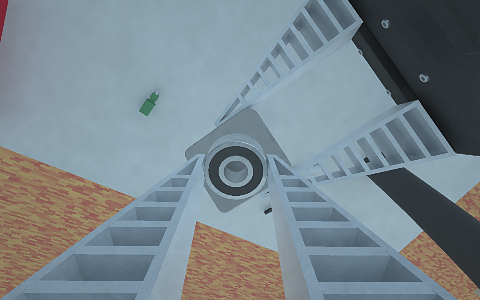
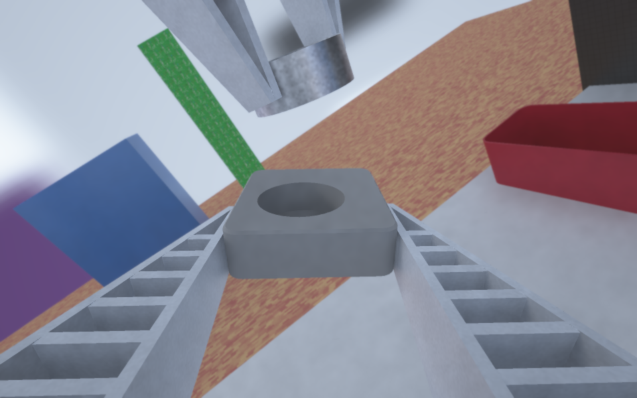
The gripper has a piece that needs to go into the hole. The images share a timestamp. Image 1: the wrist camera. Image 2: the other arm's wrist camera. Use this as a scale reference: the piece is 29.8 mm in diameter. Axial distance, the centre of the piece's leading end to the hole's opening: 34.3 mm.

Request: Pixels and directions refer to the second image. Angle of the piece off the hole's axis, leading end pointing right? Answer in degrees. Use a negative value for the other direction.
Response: 20
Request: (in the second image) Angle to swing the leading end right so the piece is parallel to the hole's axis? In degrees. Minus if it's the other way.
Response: -20
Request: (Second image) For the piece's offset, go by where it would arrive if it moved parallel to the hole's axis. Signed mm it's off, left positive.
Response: -2.2 mm
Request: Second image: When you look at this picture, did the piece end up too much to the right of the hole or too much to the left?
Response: right
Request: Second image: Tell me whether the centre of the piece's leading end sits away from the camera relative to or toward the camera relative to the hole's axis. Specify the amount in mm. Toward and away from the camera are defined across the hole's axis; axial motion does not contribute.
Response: Toward, 6.1 mm
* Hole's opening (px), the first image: (243, 162)
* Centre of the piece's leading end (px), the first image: (236, 161)
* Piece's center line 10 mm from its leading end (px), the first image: (236, 170)
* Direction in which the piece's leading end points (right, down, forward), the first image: [0.00, -0.35, 0.94]
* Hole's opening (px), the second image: (301, 197)
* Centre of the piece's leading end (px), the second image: (305, 96)
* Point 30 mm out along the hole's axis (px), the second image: (298, 109)
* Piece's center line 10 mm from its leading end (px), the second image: (291, 61)
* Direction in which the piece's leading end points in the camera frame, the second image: [0.35, 0.84, 0.41]
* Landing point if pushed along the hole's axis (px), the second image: (308, 204)
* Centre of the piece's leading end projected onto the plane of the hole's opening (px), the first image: (249, 154)
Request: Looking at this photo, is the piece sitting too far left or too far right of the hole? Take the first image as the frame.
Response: It's sitting too far right.
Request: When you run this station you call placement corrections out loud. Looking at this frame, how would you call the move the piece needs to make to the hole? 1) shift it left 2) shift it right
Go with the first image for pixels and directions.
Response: 1
